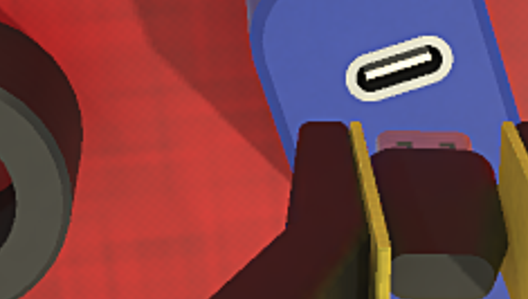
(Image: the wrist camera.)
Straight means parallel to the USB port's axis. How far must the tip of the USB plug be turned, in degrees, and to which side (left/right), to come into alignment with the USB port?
4 degrees, left
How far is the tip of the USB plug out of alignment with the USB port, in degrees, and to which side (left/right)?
4 degrees, right
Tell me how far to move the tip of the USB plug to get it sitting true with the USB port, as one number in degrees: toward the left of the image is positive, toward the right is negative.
4°
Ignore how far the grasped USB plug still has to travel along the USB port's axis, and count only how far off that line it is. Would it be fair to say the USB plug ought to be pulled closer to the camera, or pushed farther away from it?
pushed
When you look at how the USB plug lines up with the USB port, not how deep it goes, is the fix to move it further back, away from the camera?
Yes
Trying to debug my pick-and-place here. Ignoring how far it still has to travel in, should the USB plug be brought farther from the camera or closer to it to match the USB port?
Farther
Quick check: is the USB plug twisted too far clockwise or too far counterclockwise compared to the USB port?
clockwise
